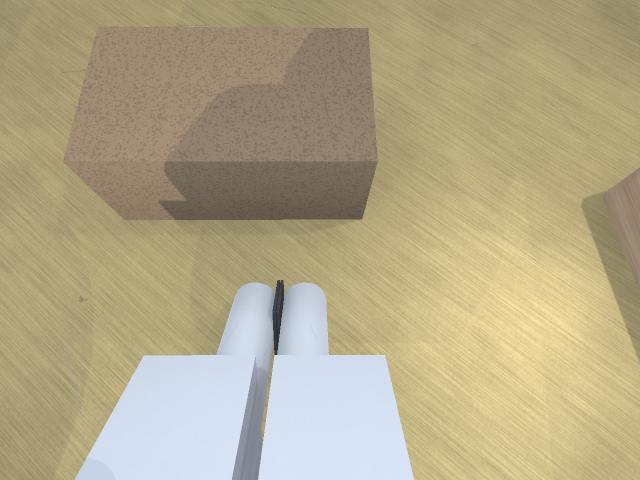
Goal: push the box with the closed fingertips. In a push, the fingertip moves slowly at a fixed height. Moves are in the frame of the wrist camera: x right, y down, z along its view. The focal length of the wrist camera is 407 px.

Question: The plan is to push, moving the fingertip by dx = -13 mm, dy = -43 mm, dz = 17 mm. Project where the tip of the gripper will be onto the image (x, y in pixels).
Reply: (249, 172)

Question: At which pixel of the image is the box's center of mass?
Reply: (239, 129)

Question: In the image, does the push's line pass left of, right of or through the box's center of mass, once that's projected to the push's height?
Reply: Through it

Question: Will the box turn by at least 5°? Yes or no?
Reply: No

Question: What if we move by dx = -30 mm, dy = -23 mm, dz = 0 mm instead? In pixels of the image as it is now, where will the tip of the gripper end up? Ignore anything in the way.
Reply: (184, 228)

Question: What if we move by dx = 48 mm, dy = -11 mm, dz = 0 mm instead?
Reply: (435, 265)

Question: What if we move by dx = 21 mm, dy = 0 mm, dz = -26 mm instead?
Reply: (355, 317)

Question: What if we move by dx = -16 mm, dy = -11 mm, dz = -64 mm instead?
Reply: (133, 290)
